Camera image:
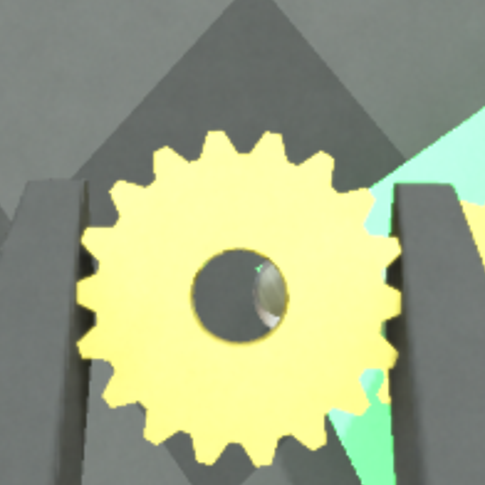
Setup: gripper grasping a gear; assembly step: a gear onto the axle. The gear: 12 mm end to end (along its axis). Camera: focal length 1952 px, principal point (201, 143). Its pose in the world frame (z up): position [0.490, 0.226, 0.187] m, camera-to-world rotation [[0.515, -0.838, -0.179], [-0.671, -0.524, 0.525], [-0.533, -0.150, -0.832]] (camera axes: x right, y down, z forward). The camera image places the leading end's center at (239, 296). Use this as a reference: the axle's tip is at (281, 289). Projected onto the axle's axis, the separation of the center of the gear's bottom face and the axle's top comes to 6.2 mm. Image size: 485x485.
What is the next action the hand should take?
Tilt the gear's back end 32 degrees away from the camera, pivoting on its leading end. Move the gear 1.1 mm up in the image. Then push it straight on.

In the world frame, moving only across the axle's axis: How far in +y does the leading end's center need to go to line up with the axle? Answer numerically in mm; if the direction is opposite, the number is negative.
0.6

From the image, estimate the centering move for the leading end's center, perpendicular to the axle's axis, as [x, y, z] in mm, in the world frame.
[0.9, 0.6, 0.0]

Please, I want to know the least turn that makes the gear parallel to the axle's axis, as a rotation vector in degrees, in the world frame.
[-29, -14, 0]
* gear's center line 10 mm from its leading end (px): (239, 297)
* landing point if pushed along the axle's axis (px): (280, 303)
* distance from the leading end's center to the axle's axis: 1.1 mm
